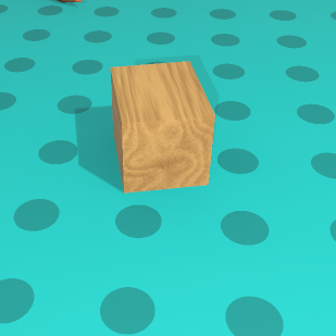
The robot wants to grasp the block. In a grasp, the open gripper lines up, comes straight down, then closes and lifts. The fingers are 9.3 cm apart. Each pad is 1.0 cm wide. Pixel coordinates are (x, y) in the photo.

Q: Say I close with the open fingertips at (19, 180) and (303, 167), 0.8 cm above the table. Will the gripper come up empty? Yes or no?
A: No
